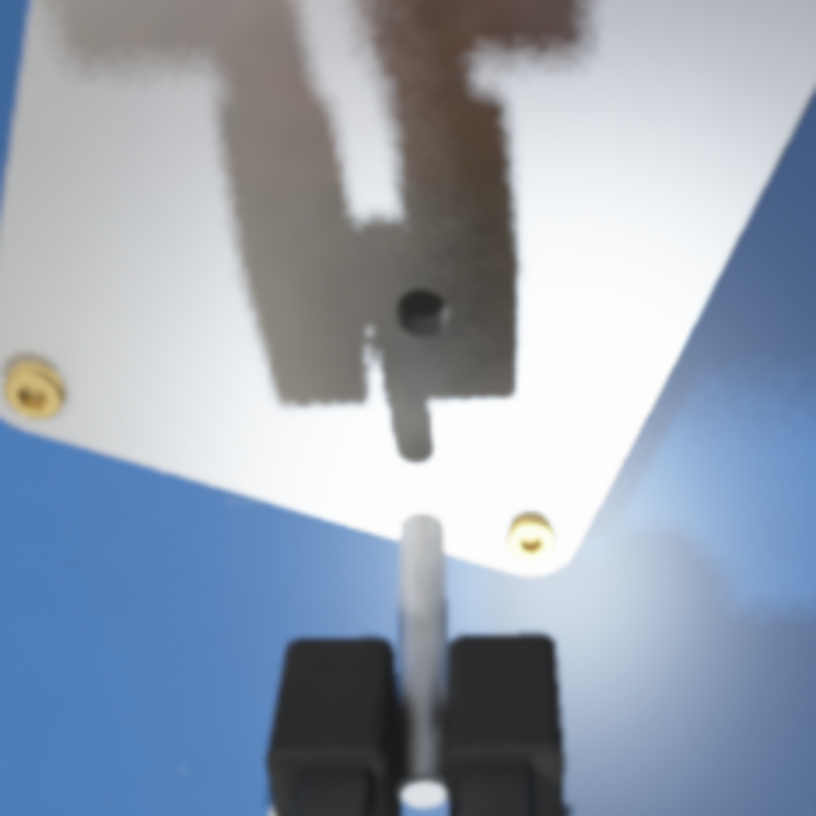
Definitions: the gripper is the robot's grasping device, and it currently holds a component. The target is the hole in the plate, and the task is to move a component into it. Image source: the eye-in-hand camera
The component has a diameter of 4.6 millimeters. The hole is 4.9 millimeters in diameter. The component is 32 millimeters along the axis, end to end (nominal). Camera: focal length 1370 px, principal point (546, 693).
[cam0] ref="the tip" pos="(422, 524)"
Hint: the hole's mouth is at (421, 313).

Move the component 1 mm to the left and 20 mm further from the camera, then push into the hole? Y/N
No. That move goes the wrong way. Swing the component's tail end 8° nearer to the camera, pivoting on its tip. Shift the component 1 mm to the left and 20 mm nearer to the camera. Then slide it straight in.
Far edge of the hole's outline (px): (421, 337)
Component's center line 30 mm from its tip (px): (424, 771)
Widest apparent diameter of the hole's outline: 53 px
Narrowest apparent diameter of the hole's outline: 48 px
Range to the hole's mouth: 13.1 cm
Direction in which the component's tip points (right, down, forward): [-0.06, -0.78, 0.62]
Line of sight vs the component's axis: 44°
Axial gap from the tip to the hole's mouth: 6 mm
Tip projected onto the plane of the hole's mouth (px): (423, 489)
